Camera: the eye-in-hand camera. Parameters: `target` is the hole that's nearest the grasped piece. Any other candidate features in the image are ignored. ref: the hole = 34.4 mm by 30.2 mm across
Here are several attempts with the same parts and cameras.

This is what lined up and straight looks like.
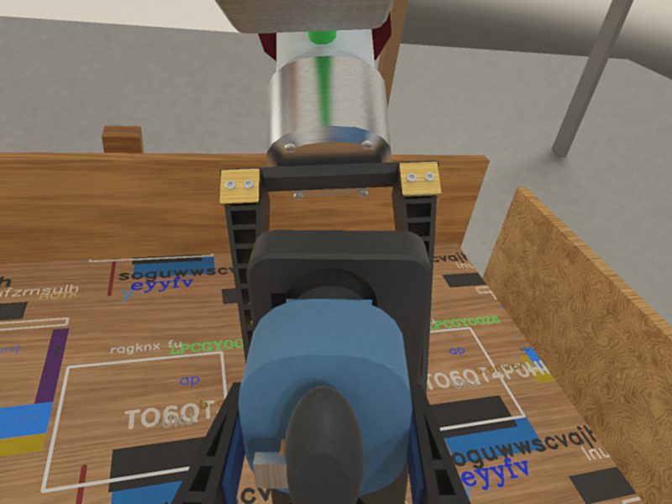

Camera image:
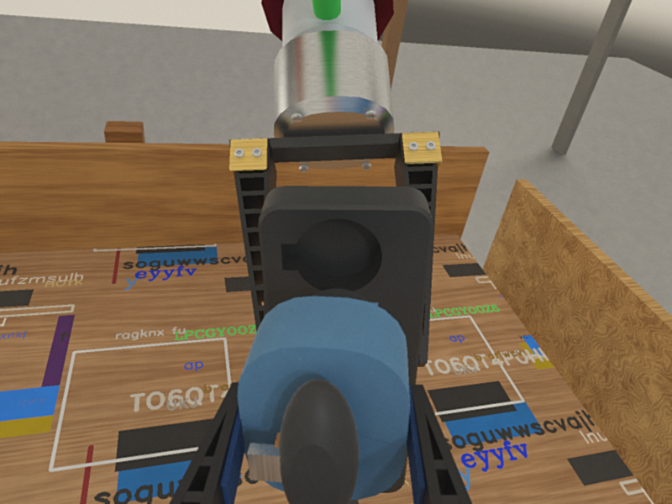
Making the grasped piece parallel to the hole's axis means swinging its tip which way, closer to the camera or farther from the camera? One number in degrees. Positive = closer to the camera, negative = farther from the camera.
3
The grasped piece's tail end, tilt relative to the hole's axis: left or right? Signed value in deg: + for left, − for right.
4
